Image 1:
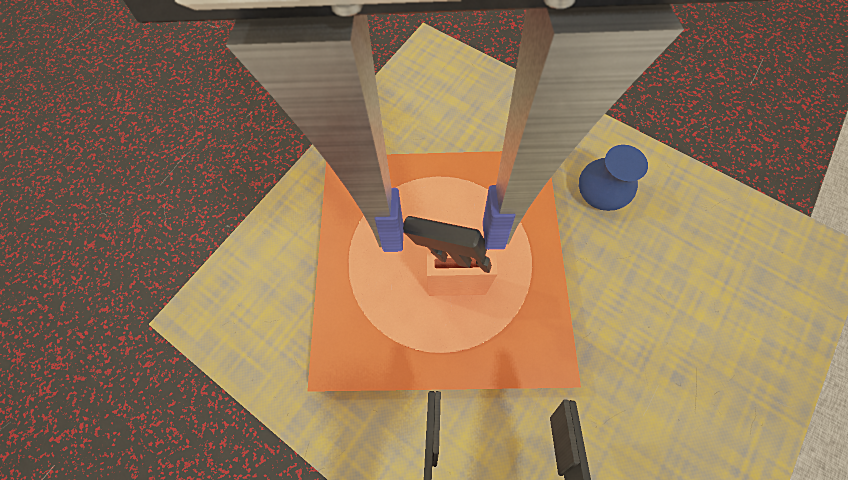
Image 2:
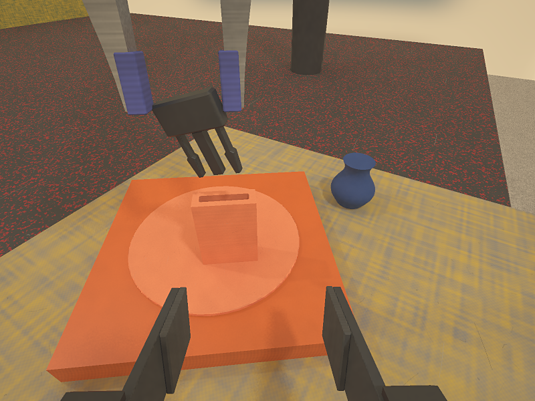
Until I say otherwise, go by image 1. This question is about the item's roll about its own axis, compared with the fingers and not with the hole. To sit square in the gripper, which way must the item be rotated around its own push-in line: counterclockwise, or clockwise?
It must be rotated counterclockwise, by 21 degrees.

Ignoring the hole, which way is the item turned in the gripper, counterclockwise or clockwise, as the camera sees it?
It's turned clockwise in the gripper.

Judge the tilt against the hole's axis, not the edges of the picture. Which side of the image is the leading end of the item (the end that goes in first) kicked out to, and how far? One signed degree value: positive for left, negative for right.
-18°

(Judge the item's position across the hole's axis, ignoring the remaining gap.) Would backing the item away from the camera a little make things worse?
No

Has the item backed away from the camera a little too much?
No

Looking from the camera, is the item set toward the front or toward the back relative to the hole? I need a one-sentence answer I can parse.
It is set toward the front.

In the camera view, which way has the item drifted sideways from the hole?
To the right

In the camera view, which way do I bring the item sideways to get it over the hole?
To the left

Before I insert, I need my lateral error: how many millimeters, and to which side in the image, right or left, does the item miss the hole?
1.8 mm, right

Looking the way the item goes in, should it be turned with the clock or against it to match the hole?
Against it

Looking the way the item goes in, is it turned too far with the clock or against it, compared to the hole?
With it
